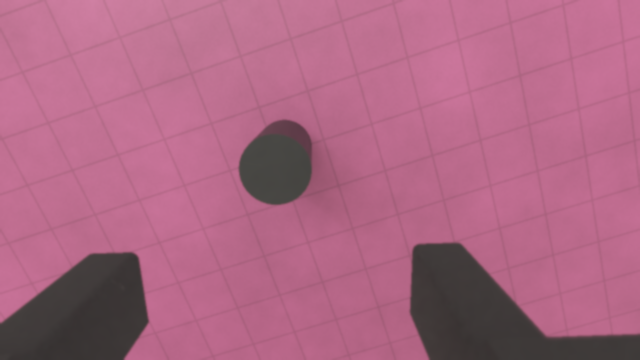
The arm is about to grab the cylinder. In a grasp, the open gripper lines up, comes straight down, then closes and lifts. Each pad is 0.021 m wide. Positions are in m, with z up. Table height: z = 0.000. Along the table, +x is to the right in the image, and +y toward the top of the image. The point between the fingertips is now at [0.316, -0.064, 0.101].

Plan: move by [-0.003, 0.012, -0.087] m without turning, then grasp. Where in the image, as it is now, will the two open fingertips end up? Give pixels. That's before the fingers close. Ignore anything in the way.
[214, 167] and [357, 163]

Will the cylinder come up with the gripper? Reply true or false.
true

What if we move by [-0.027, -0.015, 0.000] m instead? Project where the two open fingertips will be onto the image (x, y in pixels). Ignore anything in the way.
[50, 339] and [306, 331]

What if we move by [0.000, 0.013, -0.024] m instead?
[176, 206] and [394, 200]
